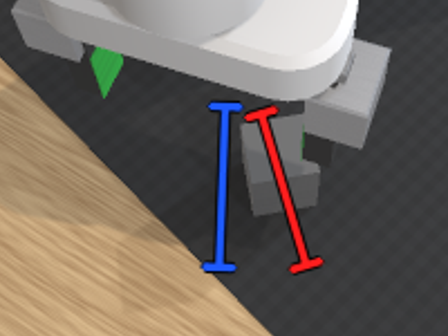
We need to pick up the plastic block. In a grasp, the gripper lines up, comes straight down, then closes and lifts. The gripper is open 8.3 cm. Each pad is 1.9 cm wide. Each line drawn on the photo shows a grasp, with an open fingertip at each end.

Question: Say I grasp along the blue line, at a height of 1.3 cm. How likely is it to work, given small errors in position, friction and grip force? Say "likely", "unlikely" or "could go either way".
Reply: unlikely
